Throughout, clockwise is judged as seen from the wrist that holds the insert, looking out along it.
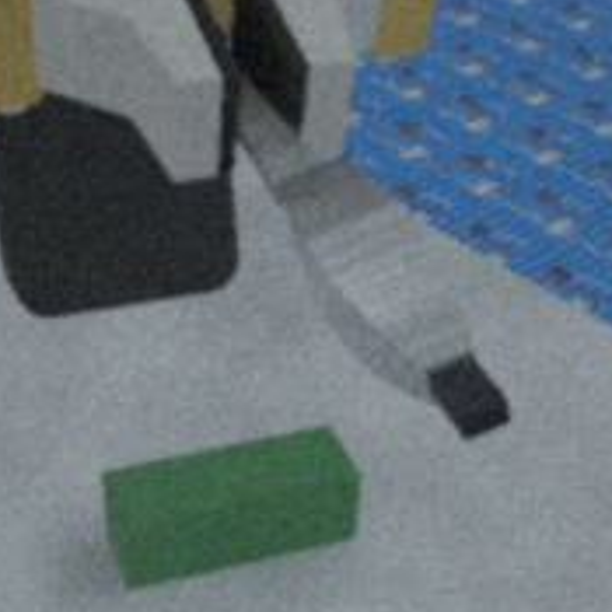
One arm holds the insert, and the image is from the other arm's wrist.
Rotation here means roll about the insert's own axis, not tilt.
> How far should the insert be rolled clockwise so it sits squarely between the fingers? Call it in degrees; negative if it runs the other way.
-16
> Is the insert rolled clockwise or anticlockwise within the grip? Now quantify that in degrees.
16° clockwise
